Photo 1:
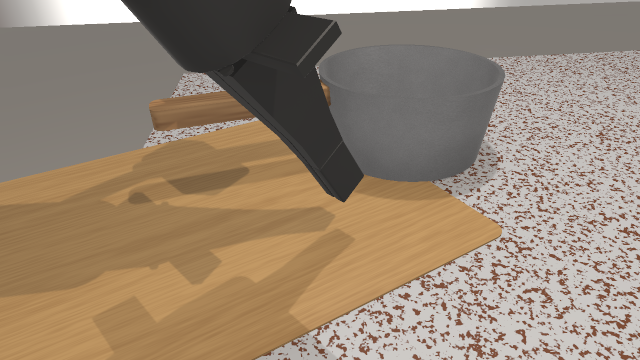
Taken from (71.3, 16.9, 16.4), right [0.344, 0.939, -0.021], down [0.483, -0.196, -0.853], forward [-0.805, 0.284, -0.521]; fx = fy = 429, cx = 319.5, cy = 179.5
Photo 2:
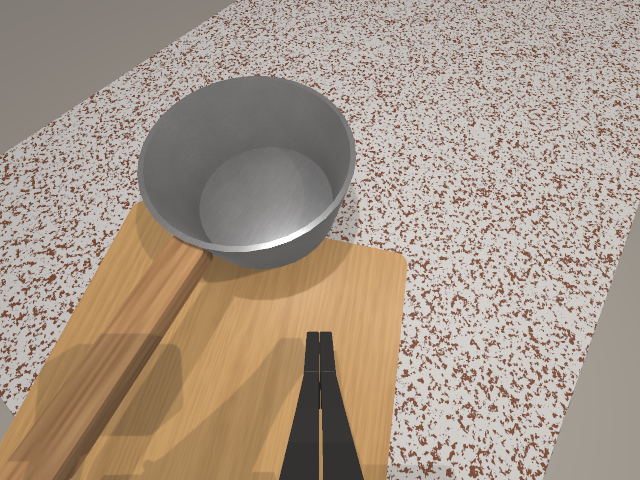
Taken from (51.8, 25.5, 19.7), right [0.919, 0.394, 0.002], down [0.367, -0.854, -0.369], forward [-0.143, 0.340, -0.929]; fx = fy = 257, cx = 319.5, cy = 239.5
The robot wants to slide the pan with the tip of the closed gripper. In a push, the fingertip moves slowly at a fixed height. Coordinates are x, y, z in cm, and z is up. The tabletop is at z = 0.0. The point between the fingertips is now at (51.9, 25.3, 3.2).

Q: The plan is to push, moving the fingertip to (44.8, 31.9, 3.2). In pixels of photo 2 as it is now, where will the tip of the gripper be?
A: (266, 213)

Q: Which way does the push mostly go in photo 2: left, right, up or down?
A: up

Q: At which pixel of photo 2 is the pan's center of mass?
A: (256, 193)

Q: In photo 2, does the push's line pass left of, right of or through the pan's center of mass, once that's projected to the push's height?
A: Through it

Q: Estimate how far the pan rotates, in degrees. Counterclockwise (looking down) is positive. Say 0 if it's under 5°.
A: 0
